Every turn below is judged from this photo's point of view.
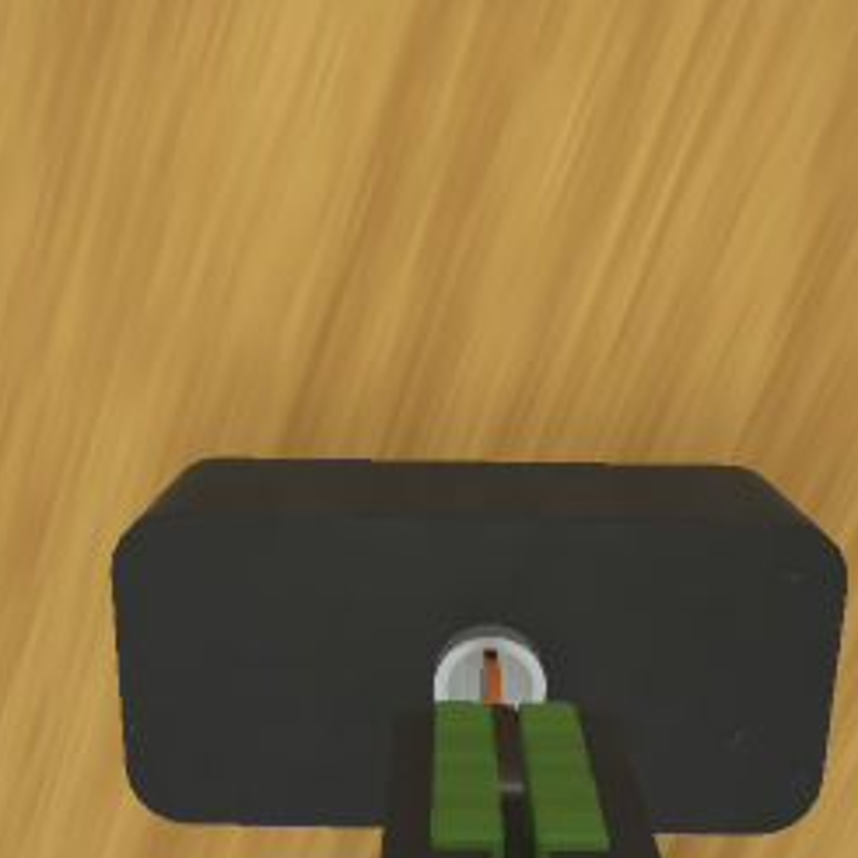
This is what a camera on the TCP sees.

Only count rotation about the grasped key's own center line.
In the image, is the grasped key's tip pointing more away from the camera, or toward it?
Away
